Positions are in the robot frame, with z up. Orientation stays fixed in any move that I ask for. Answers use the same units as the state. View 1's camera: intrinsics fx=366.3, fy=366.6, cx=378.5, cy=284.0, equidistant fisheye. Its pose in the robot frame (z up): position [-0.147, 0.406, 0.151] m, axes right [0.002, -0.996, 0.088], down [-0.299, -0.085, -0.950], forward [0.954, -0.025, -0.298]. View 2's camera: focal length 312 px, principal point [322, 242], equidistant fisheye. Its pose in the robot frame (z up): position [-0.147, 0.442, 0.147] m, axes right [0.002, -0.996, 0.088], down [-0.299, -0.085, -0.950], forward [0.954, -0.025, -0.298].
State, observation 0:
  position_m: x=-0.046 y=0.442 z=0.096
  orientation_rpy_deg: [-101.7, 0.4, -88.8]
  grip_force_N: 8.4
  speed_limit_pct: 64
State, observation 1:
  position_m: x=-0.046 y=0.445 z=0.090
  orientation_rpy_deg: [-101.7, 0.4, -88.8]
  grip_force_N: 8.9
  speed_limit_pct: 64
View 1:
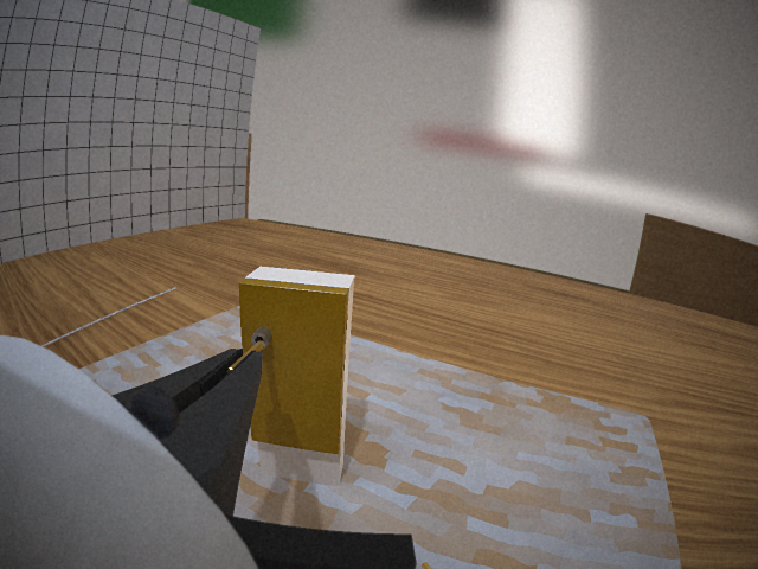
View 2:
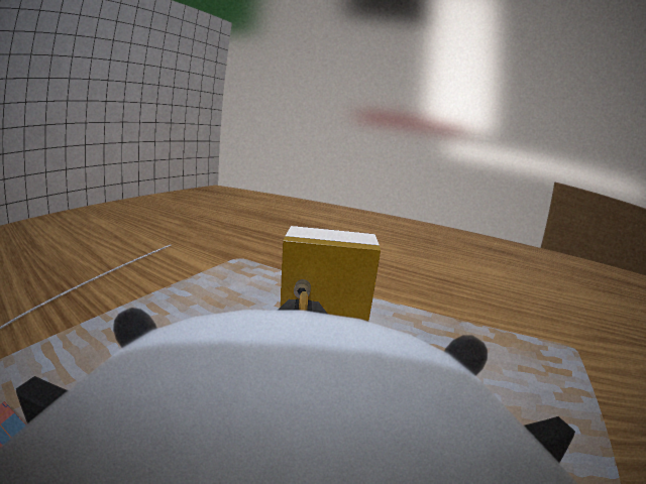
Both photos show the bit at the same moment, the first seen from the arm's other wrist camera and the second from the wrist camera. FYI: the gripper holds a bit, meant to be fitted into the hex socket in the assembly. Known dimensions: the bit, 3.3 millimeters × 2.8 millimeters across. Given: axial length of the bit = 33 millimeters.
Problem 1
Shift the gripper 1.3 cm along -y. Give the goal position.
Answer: x=-0.046 y=0.432 z=0.090
